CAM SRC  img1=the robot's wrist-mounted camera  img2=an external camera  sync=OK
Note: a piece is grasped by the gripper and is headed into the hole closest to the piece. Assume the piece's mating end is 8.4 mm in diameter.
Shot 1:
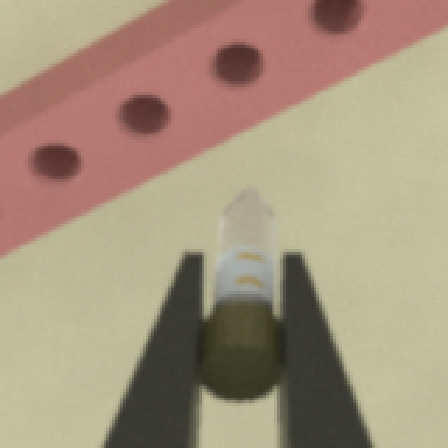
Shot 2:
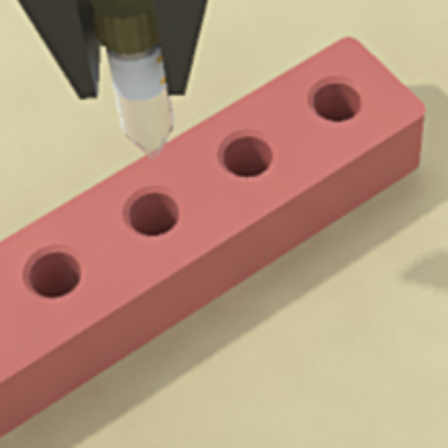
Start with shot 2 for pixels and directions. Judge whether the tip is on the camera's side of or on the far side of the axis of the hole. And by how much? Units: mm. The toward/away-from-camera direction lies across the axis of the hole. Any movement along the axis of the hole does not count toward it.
6.2 mm to the camera's side
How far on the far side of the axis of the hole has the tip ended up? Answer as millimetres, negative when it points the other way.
-6.2
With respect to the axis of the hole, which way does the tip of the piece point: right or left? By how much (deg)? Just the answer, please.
1° right
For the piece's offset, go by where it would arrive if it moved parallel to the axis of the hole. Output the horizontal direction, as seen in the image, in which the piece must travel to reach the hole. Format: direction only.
left
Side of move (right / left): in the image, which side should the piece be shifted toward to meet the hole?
Left
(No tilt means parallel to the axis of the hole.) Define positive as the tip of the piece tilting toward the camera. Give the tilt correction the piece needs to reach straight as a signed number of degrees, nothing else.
-4
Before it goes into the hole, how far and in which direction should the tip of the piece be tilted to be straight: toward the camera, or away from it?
4° away from the camera
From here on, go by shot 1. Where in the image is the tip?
x=250, y=191
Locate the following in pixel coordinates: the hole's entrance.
x=239, y=67
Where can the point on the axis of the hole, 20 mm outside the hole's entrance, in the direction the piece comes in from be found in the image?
x=236, y=137
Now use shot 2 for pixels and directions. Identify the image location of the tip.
x=153, y=152
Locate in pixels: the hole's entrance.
x=153, y=211
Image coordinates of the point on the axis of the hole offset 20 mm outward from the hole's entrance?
x=143, y=146
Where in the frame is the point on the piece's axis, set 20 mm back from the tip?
x=138, y=69
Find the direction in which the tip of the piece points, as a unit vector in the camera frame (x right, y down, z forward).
[0.10, 0.68, 0.73]
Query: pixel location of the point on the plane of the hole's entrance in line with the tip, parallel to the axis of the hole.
x=166, y=239
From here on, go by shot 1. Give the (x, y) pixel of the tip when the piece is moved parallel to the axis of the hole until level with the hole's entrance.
x=251, y=95
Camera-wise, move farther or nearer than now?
Nearer
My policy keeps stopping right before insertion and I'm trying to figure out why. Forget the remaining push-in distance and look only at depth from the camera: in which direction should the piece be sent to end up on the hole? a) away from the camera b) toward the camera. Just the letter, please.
b
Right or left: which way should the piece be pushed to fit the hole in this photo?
It should be pushed to the left.
